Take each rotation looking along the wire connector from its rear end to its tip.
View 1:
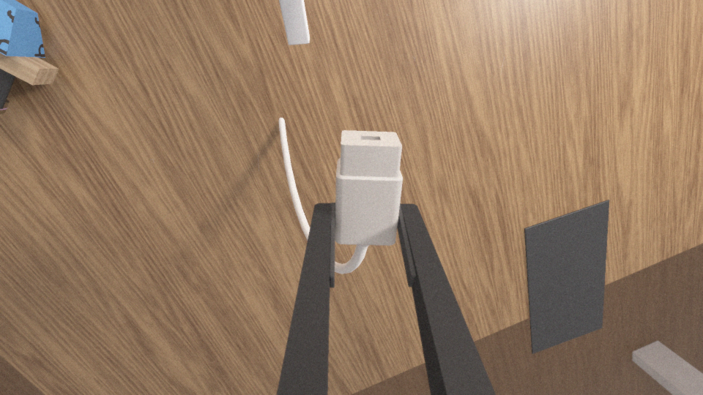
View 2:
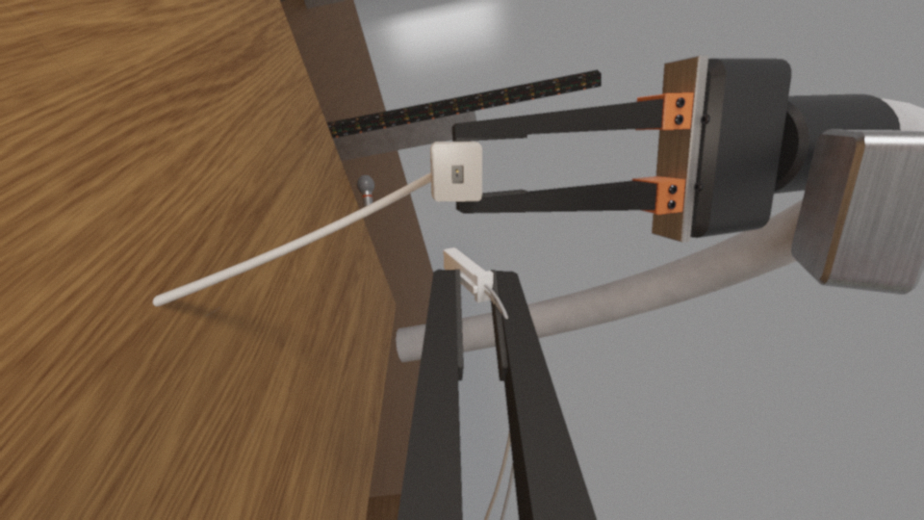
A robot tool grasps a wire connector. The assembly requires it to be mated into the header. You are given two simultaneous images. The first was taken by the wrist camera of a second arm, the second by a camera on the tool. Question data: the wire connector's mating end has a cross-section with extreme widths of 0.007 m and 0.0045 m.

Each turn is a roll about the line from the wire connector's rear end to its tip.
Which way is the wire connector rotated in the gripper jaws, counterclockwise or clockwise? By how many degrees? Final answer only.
counterclockwise, 3.7°

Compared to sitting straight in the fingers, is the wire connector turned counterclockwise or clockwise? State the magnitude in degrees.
counterclockwise, 3.7°
